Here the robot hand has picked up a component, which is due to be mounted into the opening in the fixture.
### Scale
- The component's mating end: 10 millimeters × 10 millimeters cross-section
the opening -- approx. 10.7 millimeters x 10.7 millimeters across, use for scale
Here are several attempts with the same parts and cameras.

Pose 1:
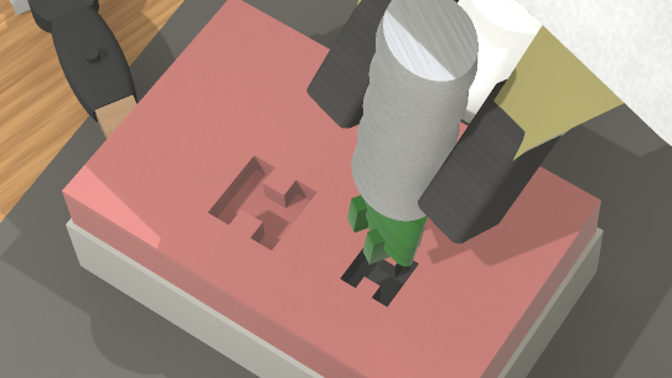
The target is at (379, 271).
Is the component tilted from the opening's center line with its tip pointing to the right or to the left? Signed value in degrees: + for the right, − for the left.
-8
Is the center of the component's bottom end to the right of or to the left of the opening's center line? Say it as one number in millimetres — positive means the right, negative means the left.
1
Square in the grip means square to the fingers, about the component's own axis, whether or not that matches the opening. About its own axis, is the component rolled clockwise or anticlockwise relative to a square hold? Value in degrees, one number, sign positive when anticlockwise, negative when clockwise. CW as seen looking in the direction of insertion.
-18

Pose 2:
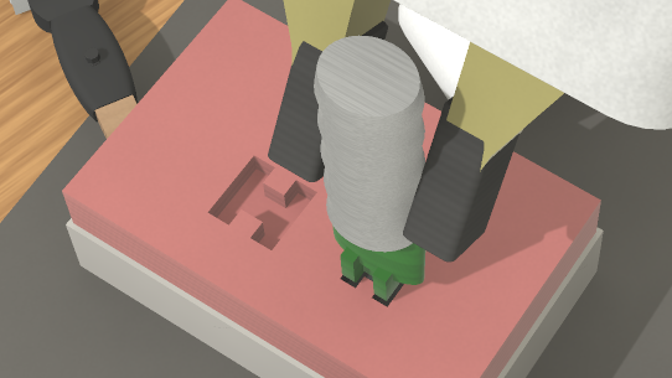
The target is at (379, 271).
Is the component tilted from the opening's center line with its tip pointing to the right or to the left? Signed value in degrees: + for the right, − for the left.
0
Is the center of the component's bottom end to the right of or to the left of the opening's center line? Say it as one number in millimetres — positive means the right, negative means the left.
0
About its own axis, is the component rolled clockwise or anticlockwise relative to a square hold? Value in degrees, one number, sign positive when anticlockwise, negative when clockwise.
0

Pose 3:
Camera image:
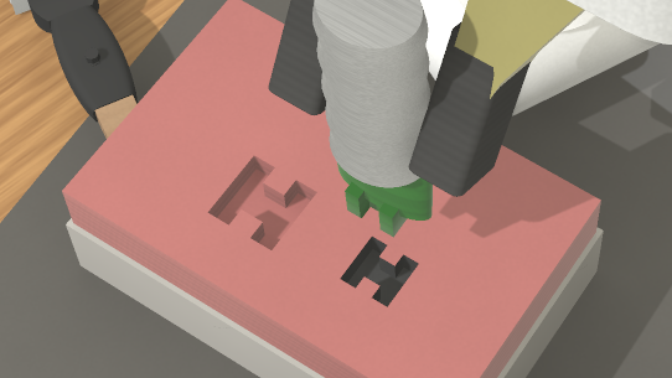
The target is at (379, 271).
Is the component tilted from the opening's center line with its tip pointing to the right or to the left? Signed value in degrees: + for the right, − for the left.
1
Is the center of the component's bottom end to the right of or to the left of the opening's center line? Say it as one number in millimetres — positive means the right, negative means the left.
2
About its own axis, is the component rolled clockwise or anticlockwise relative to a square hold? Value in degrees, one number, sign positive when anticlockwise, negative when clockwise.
0

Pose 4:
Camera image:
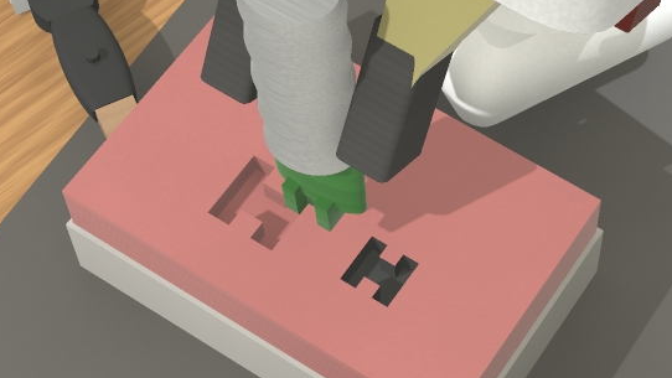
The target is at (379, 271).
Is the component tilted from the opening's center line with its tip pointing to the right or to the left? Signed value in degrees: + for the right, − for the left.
2
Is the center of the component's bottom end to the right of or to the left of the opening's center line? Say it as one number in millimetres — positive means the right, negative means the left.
-9
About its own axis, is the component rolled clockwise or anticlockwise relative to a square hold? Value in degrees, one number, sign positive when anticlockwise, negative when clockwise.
0

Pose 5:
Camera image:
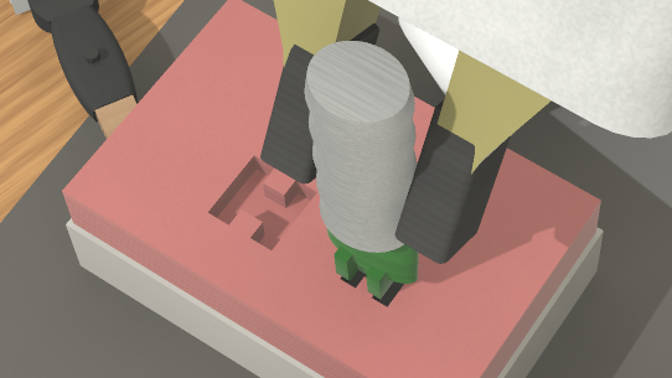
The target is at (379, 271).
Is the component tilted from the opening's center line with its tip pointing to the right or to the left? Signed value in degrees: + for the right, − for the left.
0
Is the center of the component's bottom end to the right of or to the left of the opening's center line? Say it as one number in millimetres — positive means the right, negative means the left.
-1
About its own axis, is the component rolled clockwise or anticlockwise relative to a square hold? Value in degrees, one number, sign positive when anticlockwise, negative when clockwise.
0

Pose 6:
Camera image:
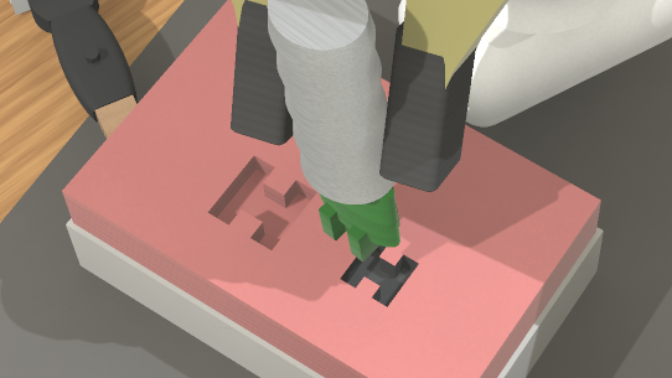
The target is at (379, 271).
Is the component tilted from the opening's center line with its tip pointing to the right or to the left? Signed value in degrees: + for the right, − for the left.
4
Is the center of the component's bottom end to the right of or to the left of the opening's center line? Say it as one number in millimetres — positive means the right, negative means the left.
-3
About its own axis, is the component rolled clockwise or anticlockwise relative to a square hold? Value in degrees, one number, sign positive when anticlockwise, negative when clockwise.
-20

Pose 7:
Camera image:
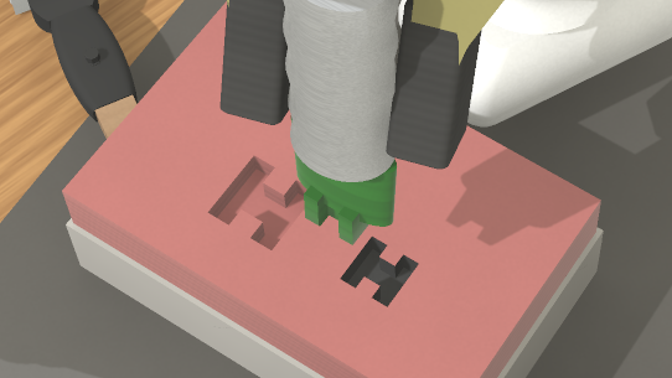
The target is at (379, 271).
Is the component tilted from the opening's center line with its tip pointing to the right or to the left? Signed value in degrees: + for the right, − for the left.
-2
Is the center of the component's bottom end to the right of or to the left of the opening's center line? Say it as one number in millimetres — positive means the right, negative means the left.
-5
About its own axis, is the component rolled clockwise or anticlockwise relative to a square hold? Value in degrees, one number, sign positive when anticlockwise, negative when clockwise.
-16

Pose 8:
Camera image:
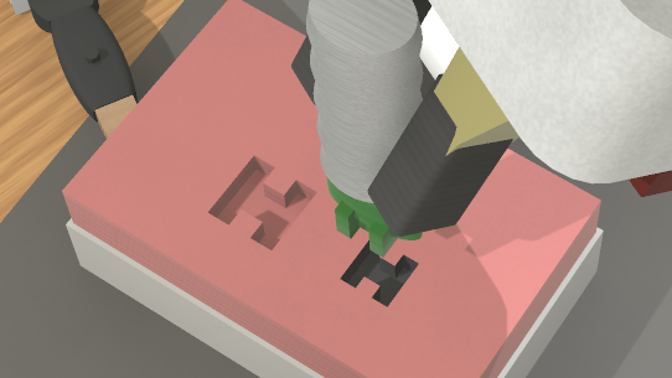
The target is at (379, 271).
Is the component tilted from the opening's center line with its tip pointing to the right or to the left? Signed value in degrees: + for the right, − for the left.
0
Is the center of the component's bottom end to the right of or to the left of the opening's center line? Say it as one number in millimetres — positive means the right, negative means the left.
0
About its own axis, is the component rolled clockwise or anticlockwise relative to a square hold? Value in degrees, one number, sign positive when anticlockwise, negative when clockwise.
28
